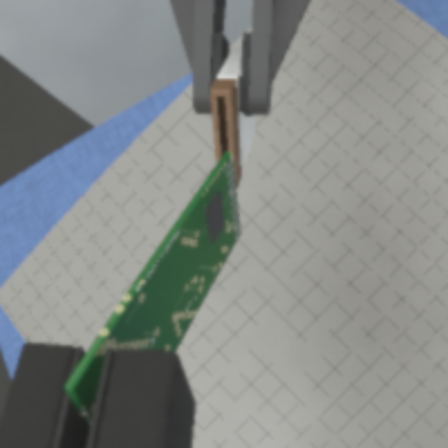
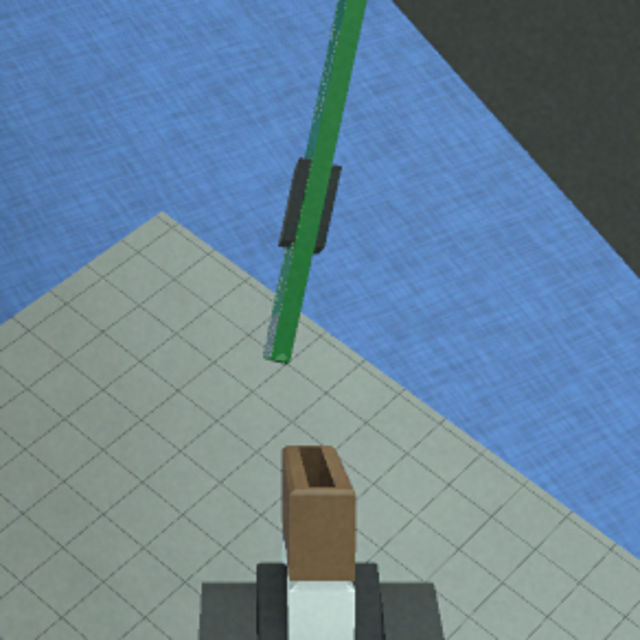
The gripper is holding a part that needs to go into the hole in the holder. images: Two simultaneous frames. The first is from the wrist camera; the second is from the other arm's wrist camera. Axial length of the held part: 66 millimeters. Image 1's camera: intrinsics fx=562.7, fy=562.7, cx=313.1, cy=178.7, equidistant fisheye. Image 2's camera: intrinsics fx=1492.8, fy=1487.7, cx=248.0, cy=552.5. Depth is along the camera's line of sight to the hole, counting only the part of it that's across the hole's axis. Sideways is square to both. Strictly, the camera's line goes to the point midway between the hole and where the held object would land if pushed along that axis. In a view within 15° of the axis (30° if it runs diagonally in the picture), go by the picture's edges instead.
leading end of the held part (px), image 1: (234, 193)
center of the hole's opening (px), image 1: (224, 142)
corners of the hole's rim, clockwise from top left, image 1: (216, 95), (225, 95), (231, 184), (223, 184)
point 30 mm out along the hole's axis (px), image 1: (195, 214)
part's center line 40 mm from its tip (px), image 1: (157, 318)
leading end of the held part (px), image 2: (274, 361)
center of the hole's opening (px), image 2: (315, 465)
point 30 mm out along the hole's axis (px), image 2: (318, 93)
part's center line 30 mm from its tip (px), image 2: (347, 19)
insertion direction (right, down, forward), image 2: [0.00, 0.98, 0.20]
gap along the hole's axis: 0.008 m
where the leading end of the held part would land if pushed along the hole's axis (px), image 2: (274, 450)
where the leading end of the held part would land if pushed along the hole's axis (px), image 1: (239, 176)
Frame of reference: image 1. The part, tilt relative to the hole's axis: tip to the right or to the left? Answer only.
right
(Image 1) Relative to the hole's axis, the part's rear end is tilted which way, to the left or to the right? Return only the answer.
left
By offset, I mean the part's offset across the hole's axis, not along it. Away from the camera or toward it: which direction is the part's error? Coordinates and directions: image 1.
Away from the camera.
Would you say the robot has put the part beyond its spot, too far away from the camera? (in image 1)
Yes
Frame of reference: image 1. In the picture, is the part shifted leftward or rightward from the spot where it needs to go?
It's shifted rightward.
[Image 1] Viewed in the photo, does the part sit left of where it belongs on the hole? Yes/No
No
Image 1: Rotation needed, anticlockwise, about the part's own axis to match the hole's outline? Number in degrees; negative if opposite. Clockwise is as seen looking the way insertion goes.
-1
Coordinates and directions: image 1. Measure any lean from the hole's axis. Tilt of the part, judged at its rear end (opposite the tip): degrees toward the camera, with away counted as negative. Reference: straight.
-8°
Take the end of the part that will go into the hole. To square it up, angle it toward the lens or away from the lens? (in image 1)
Away from the lens
